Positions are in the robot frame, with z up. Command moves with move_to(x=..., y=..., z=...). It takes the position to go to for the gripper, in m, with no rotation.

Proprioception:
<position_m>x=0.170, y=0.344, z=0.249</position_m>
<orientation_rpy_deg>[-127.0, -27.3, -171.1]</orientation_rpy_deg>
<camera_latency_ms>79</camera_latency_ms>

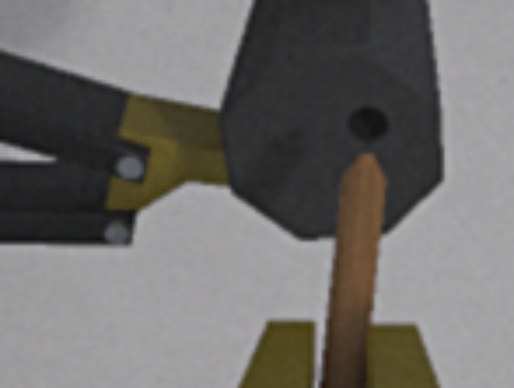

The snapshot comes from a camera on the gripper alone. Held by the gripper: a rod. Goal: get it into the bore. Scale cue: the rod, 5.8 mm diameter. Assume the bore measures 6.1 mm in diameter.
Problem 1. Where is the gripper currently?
x=0.170, y=0.344, z=0.249
